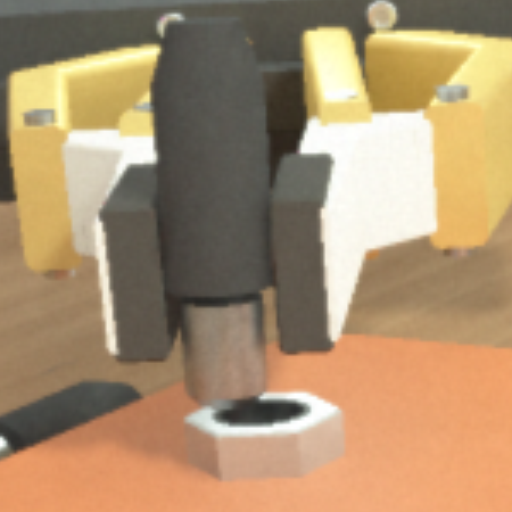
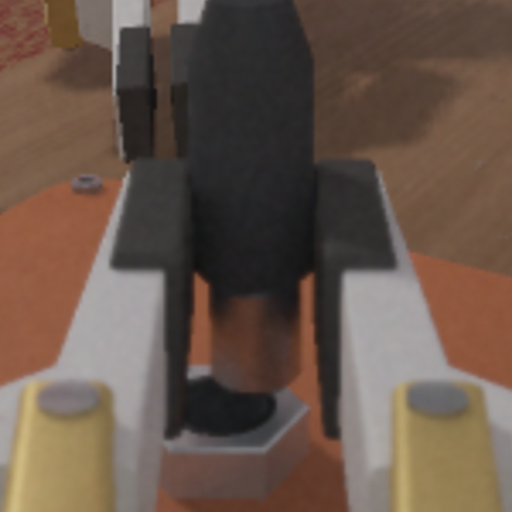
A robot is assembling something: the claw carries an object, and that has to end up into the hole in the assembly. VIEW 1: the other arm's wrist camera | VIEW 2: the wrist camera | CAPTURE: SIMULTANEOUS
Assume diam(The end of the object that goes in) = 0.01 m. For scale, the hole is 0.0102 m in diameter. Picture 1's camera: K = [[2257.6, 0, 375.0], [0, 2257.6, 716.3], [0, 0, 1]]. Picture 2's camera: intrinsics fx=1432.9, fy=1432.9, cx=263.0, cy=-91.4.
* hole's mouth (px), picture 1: x=262, y=412
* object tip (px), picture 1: x=227, y=401
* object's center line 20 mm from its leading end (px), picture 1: x=216, y=234
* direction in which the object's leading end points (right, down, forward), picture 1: [0.04, 0.93, 0.37]
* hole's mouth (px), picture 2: x=220, y=404
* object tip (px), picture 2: x=256, y=379
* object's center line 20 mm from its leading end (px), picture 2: x=253, y=210
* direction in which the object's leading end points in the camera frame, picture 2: [0.02, 0.97, 0.24]
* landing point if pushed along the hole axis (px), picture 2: x=256, y=396
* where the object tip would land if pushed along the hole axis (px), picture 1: x=229, y=418

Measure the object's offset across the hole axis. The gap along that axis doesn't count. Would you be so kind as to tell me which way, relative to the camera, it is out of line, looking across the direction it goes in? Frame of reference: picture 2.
Away from the camera

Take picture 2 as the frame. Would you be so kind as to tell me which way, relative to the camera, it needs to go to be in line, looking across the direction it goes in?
Toward the camera

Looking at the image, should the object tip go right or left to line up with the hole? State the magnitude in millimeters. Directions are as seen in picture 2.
3.9 mm left

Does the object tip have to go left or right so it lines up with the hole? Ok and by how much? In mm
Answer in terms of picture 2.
3.9 mm left

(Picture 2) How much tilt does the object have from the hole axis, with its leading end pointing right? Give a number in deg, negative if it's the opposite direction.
+1

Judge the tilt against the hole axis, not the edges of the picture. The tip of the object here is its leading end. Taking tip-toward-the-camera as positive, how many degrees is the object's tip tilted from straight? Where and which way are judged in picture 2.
-2 degrees

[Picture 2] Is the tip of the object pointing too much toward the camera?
No
